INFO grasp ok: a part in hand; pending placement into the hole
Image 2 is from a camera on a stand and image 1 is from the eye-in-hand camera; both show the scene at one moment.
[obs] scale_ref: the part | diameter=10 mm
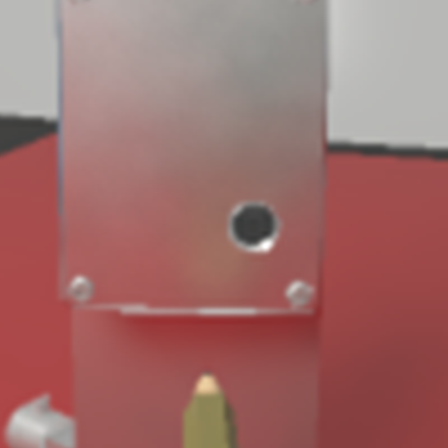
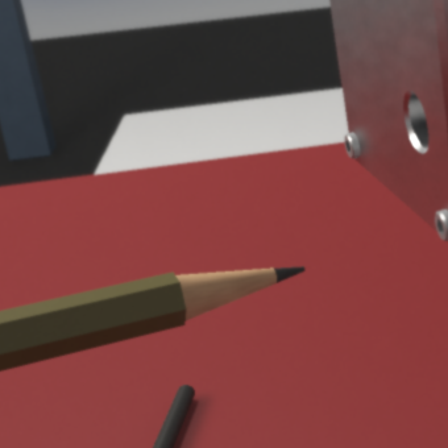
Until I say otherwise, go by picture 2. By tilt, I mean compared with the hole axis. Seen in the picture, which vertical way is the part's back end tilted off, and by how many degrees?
Up, 3°
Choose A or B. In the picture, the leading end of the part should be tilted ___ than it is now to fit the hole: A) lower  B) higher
B
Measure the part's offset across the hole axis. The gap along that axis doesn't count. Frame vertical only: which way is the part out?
Toward the bottom
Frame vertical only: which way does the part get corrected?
Toward the top
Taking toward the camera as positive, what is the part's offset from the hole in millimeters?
-20 mm
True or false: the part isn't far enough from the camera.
False
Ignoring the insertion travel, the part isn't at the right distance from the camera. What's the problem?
It's too far from the camera.
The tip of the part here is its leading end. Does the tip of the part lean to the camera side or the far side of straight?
It leans to the far side, by 5°.
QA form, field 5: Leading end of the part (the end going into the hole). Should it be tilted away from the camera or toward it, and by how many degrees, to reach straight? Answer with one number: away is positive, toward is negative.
-5°
